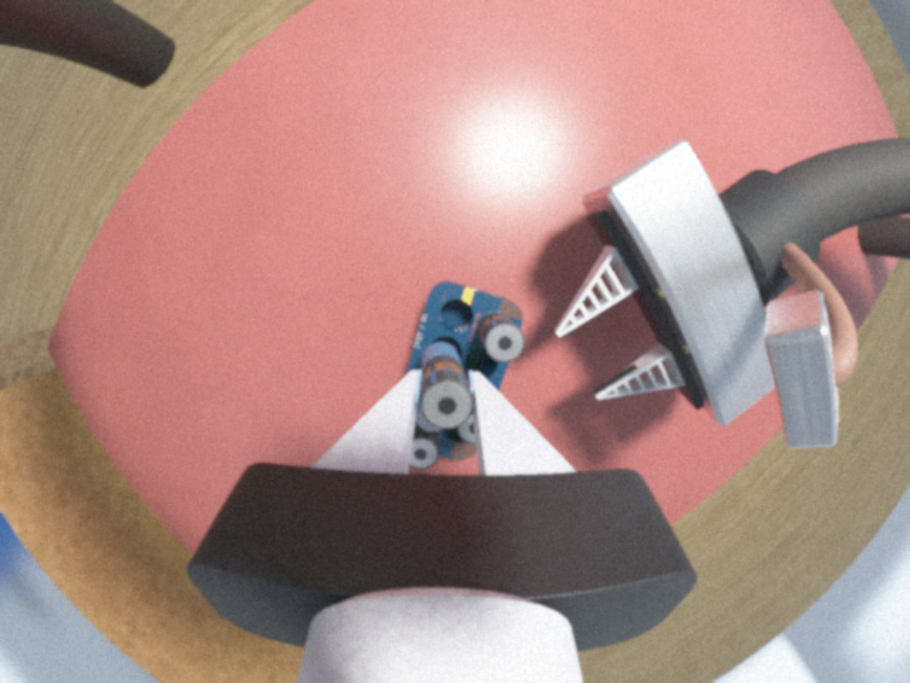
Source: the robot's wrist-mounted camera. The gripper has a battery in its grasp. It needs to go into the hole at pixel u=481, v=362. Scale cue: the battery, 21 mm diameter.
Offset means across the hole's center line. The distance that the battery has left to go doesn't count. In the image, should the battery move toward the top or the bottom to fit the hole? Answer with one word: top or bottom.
bottom
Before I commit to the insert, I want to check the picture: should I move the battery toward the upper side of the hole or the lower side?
Move it toward the lower side in the picture.
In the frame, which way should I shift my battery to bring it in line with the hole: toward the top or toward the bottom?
bottom
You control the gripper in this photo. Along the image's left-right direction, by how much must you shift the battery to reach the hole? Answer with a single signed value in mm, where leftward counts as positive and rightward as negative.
-27 mm
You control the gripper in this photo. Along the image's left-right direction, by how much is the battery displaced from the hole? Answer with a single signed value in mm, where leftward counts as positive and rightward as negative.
+27 mm
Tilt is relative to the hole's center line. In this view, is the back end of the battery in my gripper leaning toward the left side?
No
